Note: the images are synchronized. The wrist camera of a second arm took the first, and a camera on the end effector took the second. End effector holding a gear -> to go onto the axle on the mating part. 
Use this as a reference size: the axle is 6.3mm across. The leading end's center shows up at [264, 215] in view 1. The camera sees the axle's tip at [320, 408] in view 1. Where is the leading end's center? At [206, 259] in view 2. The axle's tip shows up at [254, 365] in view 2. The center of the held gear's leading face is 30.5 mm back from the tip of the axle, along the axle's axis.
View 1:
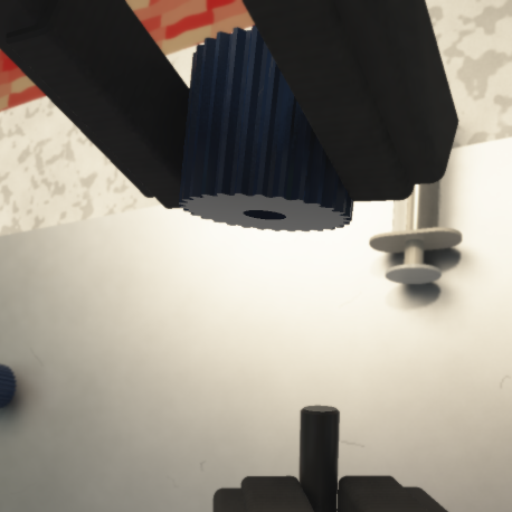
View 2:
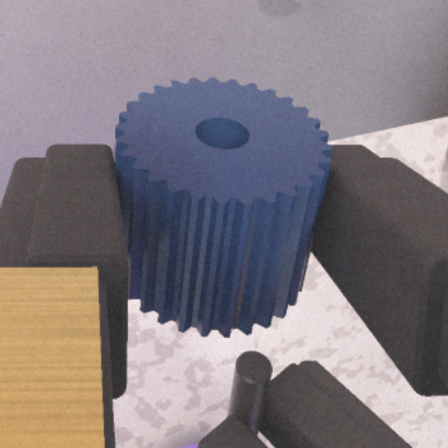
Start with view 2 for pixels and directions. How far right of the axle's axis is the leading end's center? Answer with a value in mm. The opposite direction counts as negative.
-9.7
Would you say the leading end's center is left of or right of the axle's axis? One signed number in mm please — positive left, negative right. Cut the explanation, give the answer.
9.7
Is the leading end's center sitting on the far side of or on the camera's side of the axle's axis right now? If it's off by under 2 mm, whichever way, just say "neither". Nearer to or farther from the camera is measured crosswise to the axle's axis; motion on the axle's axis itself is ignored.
camera's side
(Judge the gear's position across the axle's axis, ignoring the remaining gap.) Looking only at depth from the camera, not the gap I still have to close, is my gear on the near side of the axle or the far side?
It's on the near side.
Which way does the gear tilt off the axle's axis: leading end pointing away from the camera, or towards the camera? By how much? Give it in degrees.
towards, 7°
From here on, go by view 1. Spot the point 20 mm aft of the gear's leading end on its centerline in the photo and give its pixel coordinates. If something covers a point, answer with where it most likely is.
[278, 85]
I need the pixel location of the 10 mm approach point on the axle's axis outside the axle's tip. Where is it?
[321, 346]
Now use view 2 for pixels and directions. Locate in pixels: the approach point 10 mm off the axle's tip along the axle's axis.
[260, 332]
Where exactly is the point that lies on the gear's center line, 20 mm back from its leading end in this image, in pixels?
[220, 148]
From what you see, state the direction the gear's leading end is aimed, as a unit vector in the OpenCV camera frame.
[-0.02, 0.85, 0.52]
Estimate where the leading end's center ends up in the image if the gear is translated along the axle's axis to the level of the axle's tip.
[194, 371]
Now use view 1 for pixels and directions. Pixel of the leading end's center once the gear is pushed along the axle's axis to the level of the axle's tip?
[262, 402]
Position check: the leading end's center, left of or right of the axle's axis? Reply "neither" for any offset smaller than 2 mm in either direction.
left
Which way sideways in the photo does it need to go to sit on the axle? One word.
right
